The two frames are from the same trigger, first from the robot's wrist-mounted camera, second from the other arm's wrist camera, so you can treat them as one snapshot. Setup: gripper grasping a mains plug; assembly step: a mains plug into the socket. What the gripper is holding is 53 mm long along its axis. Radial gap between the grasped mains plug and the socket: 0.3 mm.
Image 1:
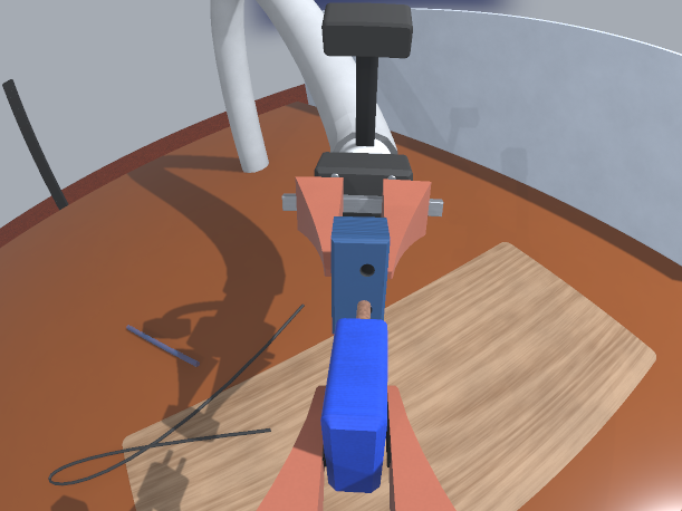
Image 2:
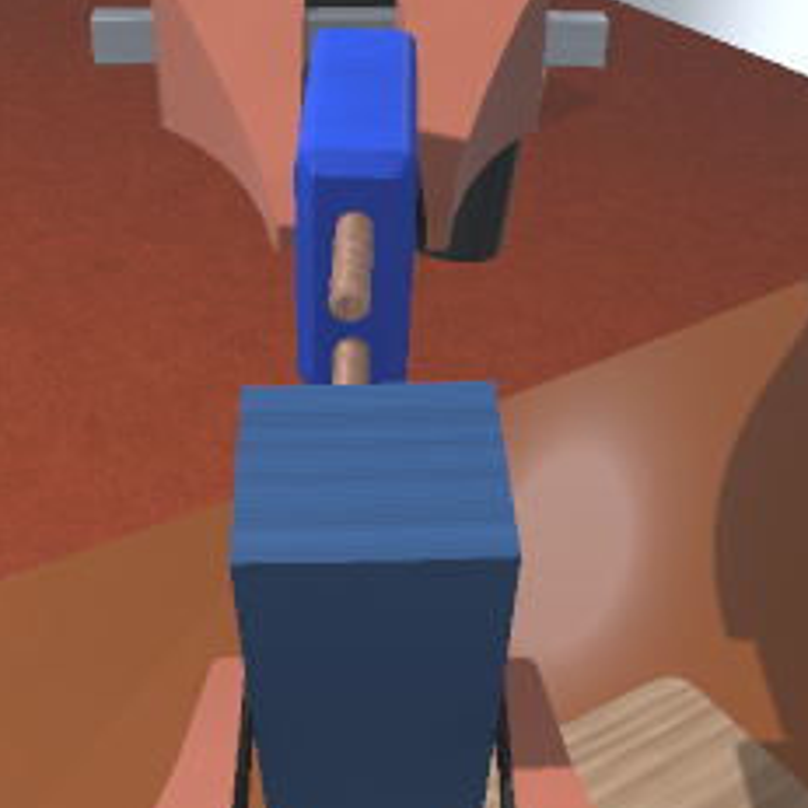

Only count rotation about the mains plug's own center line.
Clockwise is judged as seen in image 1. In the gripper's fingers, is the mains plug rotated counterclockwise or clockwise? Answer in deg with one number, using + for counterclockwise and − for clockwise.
0
